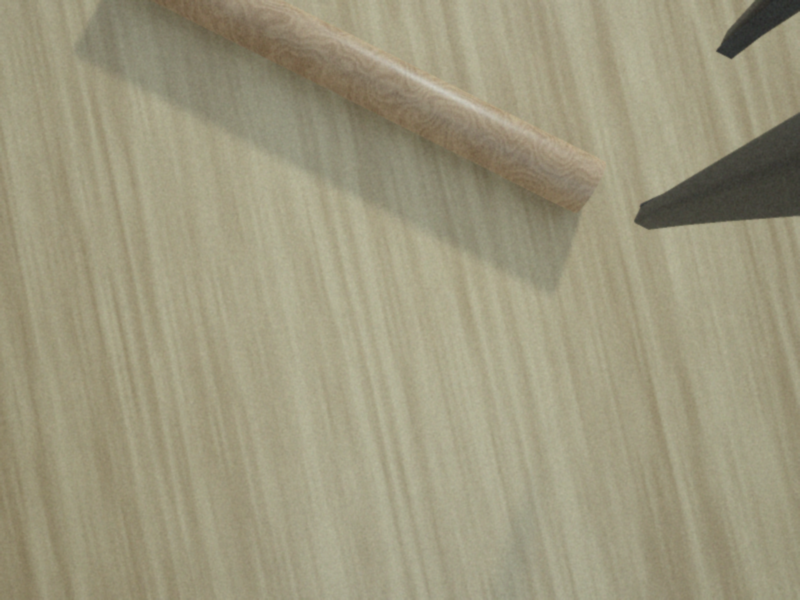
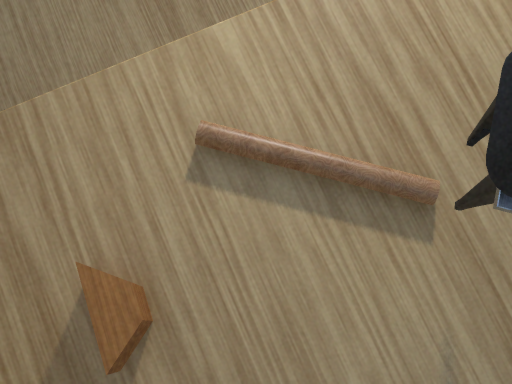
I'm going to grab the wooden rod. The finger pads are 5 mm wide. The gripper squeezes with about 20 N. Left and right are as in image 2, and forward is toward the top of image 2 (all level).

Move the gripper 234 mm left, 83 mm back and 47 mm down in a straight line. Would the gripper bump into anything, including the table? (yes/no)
yes
